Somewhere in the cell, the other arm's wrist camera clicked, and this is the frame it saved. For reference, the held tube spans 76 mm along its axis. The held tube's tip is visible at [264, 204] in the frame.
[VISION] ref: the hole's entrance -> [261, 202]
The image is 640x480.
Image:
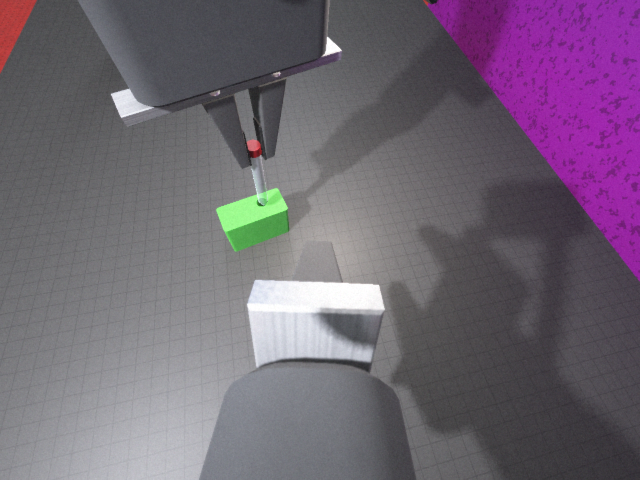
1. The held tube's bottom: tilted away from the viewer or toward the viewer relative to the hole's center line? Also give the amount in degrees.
away, 3°

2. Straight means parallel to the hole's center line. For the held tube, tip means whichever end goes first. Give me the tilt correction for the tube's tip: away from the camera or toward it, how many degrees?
Toward the camera, 3°

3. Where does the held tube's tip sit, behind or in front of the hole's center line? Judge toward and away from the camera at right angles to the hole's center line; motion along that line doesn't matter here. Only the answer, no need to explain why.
in front

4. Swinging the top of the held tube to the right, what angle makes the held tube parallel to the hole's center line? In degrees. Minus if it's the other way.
-1
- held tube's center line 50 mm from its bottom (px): [257, 169]
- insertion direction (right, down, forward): [-0.05, 0.47, 0.88]
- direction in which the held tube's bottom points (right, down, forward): [-0.08, 0.43, 0.90]
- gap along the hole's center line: 5 mm
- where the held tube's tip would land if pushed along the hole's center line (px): [264, 207]
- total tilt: 3°
